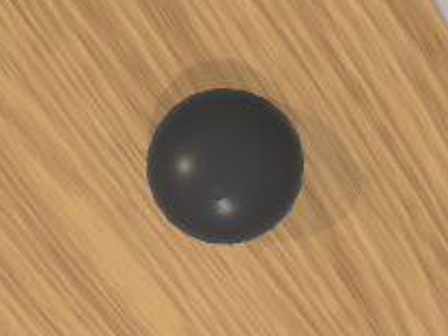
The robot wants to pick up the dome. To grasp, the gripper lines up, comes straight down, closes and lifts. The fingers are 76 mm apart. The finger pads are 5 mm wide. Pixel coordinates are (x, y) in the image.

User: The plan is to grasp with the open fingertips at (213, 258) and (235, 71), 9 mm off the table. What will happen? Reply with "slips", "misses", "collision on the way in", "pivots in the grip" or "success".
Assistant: success
